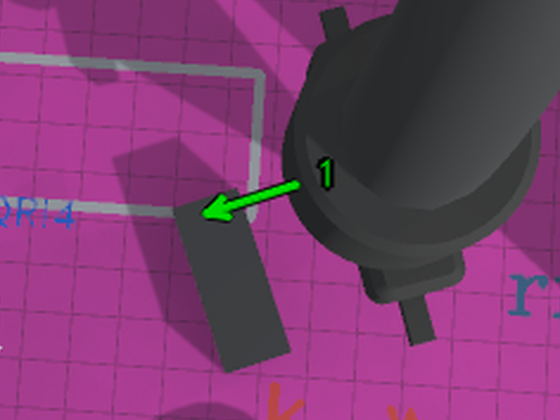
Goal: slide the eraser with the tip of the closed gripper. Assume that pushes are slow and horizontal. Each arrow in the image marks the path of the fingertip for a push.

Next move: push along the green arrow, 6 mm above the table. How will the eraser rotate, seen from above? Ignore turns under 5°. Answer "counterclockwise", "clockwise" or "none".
counterclockwise

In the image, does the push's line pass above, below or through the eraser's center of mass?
Above it

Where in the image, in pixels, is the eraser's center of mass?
[231, 280]

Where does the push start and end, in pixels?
From [295, 184] to [207, 213]
